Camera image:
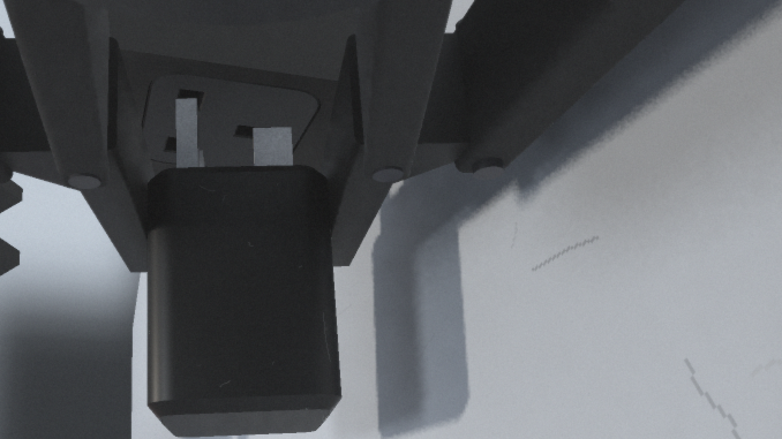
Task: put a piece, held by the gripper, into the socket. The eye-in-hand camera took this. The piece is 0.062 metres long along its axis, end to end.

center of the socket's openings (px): (224, 129)
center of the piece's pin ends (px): (236, 130)
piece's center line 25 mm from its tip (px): (240, 241)
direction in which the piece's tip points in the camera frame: [-0.05, -0.96, 0.27]
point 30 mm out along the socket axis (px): (221, 251)
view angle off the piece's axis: 62°
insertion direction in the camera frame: [0.00, -0.96, 0.27]
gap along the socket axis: 8.0 mm
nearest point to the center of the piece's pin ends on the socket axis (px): (223, 160)
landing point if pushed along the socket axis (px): (237, 97)
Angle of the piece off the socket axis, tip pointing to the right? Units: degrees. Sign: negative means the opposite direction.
-3
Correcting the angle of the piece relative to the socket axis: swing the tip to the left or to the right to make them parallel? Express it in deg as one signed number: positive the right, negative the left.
+3
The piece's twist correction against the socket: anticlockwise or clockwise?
The twist correction is clockwise.
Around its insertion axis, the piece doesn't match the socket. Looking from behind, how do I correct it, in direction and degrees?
Clockwise by 12°
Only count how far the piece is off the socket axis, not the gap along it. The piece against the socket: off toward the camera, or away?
toward the camera
